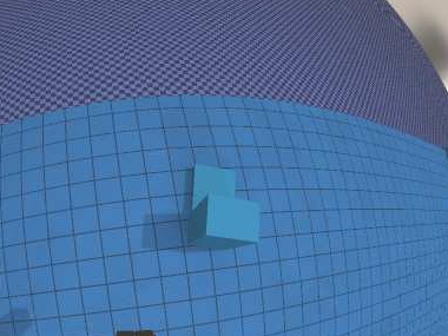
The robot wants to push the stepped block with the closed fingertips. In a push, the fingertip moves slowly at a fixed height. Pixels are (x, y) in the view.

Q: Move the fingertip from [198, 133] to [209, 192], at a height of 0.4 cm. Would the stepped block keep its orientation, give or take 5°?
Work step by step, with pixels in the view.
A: In the view, it goes mostly down.
The center of mass is at [218, 217]. Projected to the push's height, it's at [210, 222].
The push's line passes through the center of mass.
Pushing down, through the center of mass, slides it with almost no turn.
Answer: Yes
